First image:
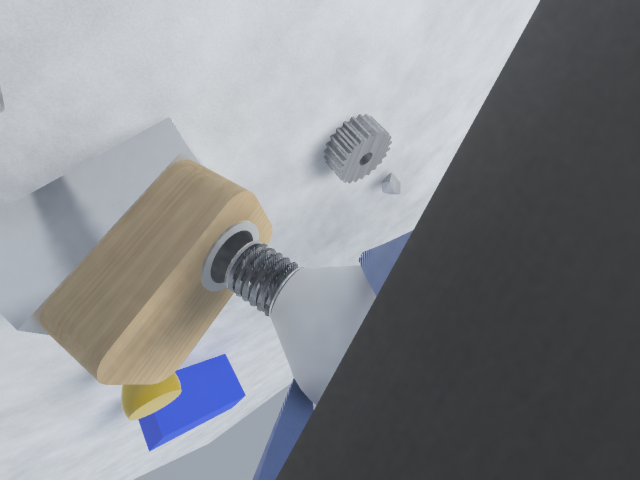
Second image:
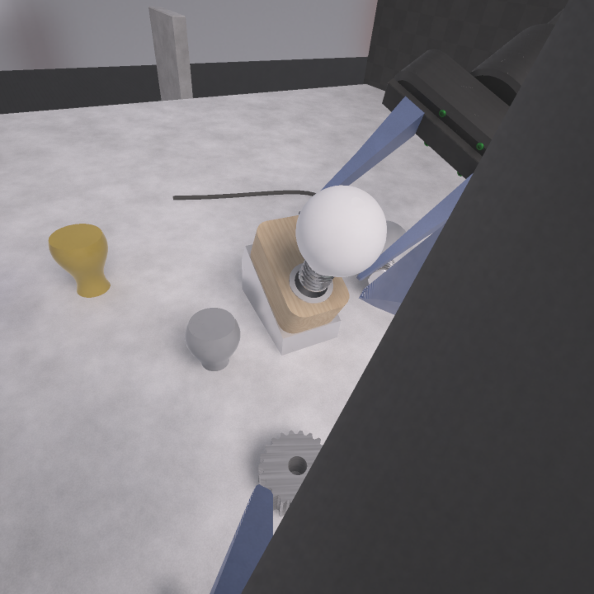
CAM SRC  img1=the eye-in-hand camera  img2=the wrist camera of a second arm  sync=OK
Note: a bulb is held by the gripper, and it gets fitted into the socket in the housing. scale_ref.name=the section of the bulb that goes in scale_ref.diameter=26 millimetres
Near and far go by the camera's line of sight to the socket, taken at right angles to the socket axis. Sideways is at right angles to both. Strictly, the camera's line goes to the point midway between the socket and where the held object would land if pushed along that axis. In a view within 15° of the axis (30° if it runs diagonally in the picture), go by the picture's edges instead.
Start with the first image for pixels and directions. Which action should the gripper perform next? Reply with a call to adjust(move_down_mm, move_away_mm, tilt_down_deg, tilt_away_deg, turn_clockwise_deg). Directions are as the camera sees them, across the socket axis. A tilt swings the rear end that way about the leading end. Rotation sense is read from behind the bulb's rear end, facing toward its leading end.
adjust(-0.2, 0.1, 0, 0, 0)
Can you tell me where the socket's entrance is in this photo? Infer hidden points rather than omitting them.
[233, 257]
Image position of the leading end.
[243, 264]
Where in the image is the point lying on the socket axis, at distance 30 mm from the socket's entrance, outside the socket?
[286, 290]
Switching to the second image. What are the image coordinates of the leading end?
[314, 277]
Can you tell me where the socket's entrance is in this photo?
[311, 282]
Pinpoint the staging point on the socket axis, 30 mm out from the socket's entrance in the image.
[323, 262]
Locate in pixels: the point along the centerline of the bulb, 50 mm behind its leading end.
[335, 240]
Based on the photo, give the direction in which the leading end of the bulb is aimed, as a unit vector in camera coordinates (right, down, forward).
[-0.25, 0.45, 0.86]
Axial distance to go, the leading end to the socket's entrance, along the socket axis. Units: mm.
6.5 mm
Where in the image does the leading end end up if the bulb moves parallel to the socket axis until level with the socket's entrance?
[311, 282]
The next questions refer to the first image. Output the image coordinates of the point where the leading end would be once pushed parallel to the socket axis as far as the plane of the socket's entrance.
[232, 257]
